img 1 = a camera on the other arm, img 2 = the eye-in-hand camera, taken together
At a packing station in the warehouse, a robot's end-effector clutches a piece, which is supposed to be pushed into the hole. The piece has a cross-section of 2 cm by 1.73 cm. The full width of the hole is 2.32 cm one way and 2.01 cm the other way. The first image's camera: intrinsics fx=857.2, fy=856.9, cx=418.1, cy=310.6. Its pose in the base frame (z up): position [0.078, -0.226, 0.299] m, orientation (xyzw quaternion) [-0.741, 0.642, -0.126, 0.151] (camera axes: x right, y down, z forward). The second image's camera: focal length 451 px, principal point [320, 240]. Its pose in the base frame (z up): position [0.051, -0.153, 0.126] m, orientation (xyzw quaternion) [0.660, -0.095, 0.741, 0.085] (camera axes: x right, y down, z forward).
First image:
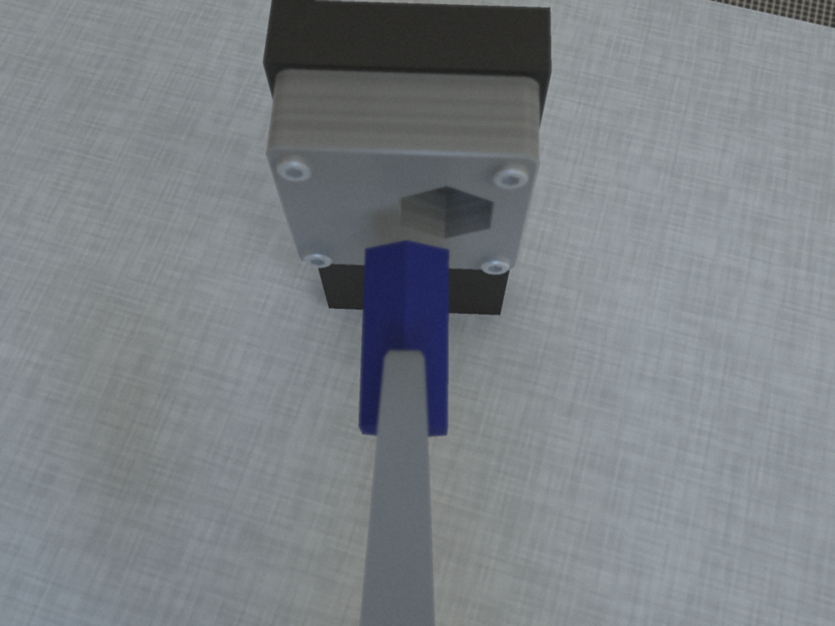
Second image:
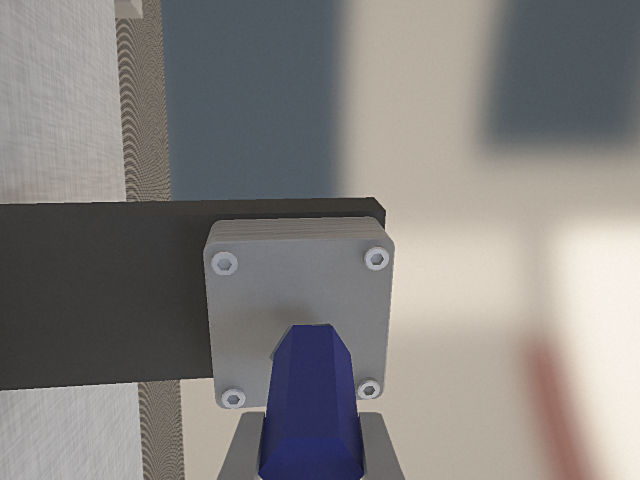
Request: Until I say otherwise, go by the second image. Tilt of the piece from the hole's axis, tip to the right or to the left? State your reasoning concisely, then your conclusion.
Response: Tip at [312, 353]
30 mm back along its center line: [311, 444]
If it were straight, that would be at [327, 440]
The difference has a component of 16.1 px to the left
At about 5.03 px/mm, that's 16.1 / 5.03 = 3.2 mm
Its back end leans asin(3.2 / 30) = 6° that way, so its tip points to the right
=> Right

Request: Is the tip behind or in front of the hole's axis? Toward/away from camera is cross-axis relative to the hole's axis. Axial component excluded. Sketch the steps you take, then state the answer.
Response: The second image: tip at [312, 353], hole at [309, 354]
The first image: tip at [407, 257], hole at [445, 213]
Let g be the gap along the axis, d the offset away from the second image's camera, and s the offset to the right in the second image
s ≈ 0.9 mm
In the second image it looks -0.2 mm out along the axis: 0.57 g + 0.82 d = -0.2
In the first image it looks 9.4 mm out along the axis: 0.87 g - 0.07 d - 0.48 s = 9.4
Solving: g = 10.7 mm, d = -7.7 mm
=> In front

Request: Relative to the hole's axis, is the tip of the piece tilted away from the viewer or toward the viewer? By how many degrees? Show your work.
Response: If it were straight, the piece would be seen about 35° from end-on
It's seen about 36° from end-on
Its back end leans 36 - 35 = 1° away from the viewer, so its tip points toward the viewer
=> 1° toward
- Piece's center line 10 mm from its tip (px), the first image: [406, 302]
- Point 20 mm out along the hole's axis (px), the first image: [442, 298]
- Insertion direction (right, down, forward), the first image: [0.05, -0.92, 0.38]
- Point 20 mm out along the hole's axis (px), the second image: [316, 401]
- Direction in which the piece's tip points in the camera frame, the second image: [-0.01, -0.37, 0.93]
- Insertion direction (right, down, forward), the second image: [-0.11, -0.34, 0.93]
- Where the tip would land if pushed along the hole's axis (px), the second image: [308, 331]
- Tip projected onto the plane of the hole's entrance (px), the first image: [410, 213]
